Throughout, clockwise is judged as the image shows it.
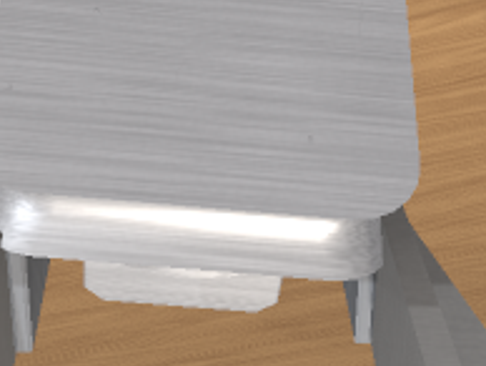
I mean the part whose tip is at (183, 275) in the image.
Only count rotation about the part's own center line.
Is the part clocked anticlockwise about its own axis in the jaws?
no
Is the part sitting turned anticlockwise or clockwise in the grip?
clockwise
